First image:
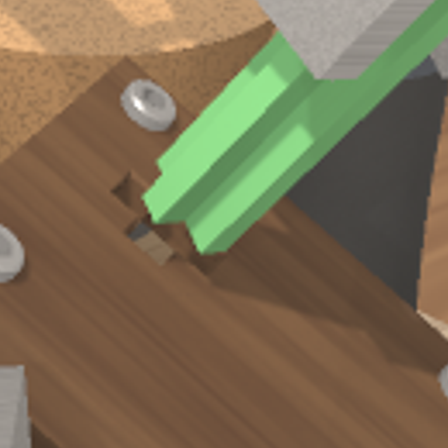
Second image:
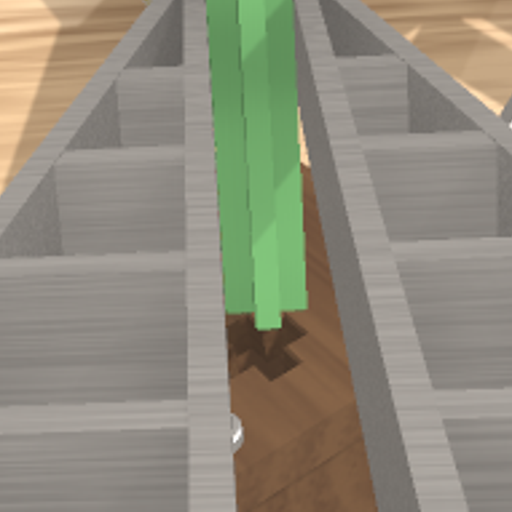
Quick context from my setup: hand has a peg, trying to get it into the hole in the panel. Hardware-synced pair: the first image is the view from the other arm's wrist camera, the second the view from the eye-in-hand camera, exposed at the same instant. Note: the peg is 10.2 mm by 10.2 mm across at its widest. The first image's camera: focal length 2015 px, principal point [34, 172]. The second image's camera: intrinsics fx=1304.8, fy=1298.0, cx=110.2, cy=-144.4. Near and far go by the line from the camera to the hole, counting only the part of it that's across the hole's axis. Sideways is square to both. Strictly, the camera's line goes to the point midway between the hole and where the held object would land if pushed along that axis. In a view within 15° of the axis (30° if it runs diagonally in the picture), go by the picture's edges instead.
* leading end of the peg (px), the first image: [189, 207]
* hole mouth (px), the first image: [169, 222]
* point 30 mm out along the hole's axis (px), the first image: [356, 8]
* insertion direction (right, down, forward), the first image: [-0.51, 0.64, 0.58]
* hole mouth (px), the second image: [257, 344]
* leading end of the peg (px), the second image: [265, 306]
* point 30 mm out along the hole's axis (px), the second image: [222, 148]
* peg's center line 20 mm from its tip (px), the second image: [257, 165]
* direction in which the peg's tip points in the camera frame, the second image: [0.08, 0.96, 0.26]
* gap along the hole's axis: 4.5 mm
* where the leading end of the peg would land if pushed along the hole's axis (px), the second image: [270, 333]
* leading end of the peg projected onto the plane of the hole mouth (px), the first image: [163, 237]

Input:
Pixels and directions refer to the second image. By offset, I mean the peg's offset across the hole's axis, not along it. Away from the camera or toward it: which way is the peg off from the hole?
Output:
away

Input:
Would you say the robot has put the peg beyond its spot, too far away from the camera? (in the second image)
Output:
Yes

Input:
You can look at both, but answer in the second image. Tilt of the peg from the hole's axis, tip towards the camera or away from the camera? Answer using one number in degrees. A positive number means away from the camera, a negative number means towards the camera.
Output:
-6

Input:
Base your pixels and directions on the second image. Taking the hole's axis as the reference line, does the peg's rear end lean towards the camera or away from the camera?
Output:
away

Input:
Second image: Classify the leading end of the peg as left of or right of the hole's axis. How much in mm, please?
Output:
1.9 mm right

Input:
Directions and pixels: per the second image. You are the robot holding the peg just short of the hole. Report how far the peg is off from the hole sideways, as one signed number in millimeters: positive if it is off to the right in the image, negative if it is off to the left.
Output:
+1.9 mm

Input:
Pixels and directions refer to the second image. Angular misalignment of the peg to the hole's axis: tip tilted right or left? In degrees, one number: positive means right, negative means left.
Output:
-6

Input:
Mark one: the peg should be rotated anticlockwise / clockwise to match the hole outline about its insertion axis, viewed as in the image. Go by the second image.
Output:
anticlockwise

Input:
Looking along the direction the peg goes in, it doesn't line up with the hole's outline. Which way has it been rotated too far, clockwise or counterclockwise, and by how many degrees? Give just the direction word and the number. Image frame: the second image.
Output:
clockwise 31

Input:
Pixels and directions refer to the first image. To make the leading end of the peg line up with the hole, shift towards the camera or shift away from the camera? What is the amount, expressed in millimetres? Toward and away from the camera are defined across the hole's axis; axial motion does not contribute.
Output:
2.5 mm away

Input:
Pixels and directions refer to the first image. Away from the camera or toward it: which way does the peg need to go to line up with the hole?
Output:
away
